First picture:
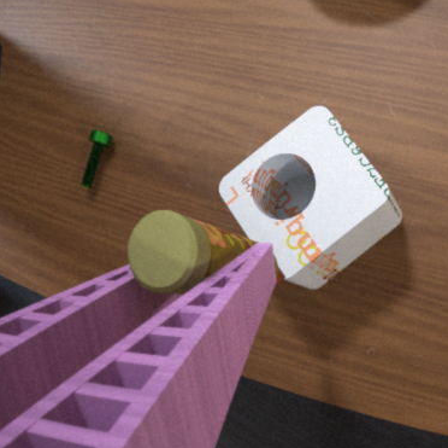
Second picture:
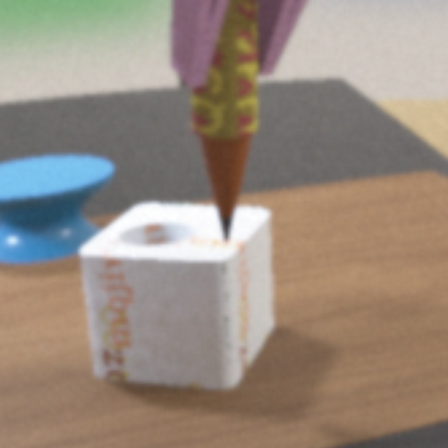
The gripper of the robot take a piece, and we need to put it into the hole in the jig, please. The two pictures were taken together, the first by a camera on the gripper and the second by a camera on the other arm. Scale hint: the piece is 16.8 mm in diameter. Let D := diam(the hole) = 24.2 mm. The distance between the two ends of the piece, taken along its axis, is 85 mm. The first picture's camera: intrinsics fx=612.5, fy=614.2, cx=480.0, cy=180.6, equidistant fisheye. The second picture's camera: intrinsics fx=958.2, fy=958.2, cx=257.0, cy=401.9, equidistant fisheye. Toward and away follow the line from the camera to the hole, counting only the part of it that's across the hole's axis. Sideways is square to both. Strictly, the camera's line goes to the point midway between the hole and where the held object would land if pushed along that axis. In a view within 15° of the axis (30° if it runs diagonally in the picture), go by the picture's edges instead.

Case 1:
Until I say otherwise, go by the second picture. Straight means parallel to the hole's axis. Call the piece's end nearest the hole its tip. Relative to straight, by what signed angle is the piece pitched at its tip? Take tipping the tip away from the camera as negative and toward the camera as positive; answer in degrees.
-3°

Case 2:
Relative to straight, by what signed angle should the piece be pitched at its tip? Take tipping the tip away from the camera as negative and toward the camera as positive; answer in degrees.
+3°

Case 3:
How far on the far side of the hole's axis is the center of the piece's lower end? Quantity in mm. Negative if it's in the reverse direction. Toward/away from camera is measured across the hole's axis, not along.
-26

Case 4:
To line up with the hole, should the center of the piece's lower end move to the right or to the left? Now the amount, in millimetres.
left, 19 mm

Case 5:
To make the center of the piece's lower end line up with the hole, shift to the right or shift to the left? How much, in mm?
left, 19 mm

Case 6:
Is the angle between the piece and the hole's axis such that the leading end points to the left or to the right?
left

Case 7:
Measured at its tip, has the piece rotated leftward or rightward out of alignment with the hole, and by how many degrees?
Leftward, 2°
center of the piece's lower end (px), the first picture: [282, 276]
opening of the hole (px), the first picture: [283, 186]
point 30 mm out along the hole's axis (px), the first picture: [254, 160]
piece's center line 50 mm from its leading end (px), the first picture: [225, 265]
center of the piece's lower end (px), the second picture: [226, 241]
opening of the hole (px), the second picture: [157, 233]
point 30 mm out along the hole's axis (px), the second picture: [149, 134]
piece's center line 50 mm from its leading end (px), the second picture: [224, 57]
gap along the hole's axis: 5 mm
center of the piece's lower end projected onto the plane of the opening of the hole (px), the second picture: [227, 258]
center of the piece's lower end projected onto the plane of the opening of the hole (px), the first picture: [287, 278]

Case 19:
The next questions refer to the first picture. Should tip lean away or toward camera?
toward

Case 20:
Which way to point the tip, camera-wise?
Toward the camera.
